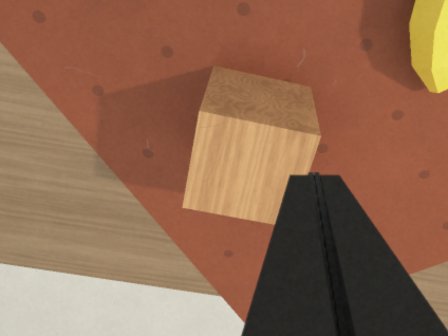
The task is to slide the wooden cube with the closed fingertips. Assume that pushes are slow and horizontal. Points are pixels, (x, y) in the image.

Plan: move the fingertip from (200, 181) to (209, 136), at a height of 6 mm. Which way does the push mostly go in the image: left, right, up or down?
up

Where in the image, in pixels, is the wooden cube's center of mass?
(250, 143)

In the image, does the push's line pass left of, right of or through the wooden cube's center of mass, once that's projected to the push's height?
Left of it

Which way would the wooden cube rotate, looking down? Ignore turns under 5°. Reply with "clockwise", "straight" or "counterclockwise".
clockwise
